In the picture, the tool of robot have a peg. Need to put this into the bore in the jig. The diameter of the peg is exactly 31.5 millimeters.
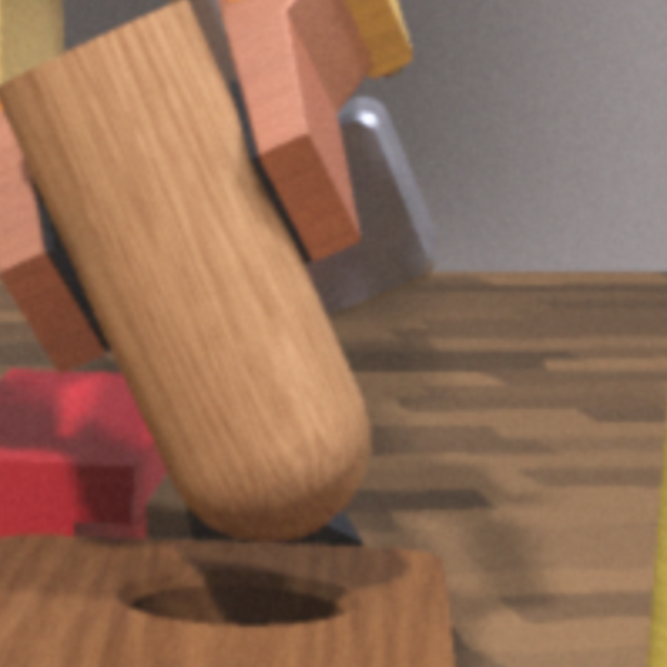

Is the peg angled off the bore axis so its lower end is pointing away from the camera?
no
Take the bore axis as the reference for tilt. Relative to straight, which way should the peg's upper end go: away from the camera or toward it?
Its upper end should go toward the camera.
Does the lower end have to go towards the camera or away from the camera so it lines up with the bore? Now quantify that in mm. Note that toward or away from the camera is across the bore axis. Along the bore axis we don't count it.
Unclear from this view: probably between 13.0 mm towards and 3.0 mm towards. I'd look again from closer, or from another side.
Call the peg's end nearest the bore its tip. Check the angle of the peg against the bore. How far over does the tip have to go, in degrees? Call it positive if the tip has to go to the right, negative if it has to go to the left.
-26°
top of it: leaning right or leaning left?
left
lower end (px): (307, 531)
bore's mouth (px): (237, 597)
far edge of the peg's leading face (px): (307, 527)
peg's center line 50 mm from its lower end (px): (172, 228)
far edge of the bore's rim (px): (239, 573)
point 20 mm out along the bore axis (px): (241, 467)
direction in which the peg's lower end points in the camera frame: [0.41, 0.89, 0.19]
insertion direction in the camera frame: [-0.02, 0.96, 0.27]
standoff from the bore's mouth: 9.5 mm
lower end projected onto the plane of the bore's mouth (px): (305, 591)
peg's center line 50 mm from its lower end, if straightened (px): (320, 200)
